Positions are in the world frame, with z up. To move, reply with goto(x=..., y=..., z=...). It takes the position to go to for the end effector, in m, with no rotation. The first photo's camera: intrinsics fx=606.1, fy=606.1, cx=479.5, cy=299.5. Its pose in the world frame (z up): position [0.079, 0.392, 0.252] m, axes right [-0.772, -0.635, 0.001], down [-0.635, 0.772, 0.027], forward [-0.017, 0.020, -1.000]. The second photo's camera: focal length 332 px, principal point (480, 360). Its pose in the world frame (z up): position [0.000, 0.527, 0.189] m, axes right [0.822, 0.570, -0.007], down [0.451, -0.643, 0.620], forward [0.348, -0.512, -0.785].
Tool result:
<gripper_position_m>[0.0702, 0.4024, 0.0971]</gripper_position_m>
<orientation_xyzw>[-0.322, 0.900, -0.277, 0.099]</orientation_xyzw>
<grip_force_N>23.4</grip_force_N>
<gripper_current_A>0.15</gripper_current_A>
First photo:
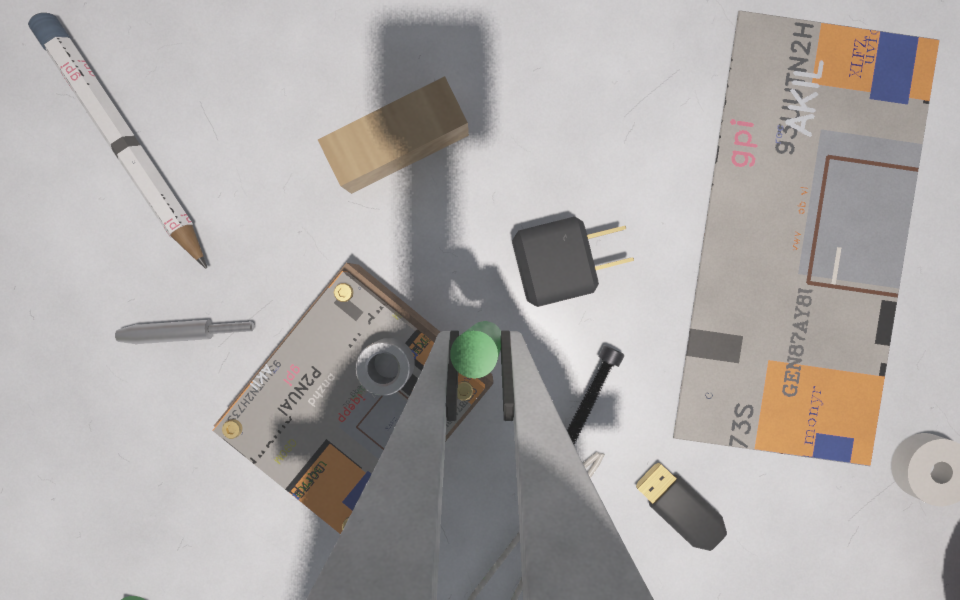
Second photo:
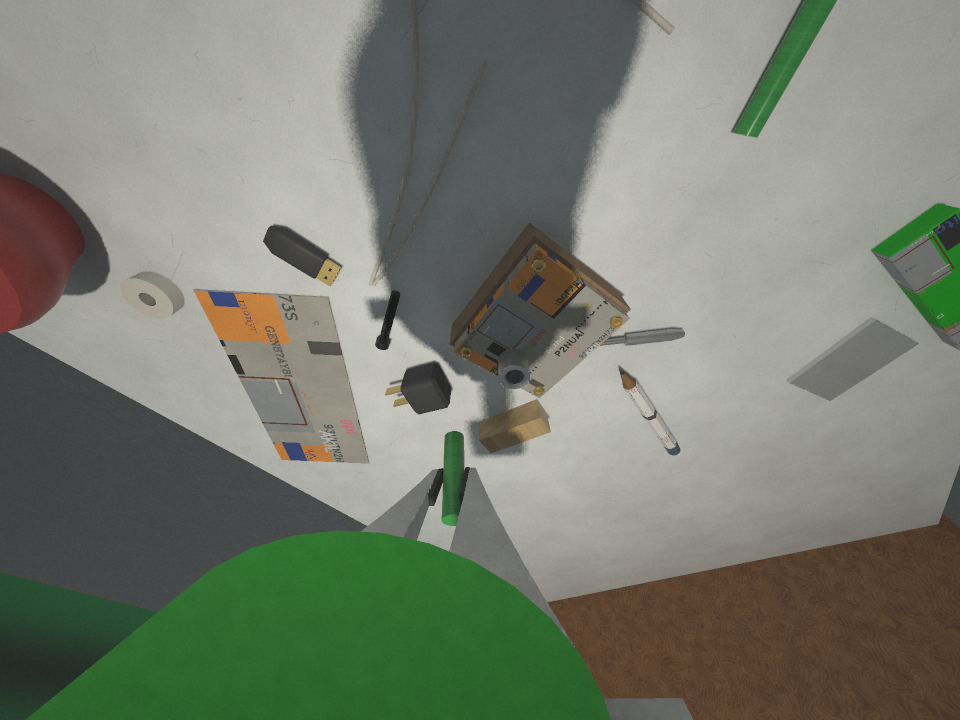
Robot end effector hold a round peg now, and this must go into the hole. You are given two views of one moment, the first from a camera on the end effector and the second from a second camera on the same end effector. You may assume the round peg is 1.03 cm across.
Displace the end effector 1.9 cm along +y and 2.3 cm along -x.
goto(x=0.0472, y=0.4214, z=0.0971)
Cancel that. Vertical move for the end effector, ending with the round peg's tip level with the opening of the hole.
goto(x=0.0702, y=0.4024, z=0.0673)
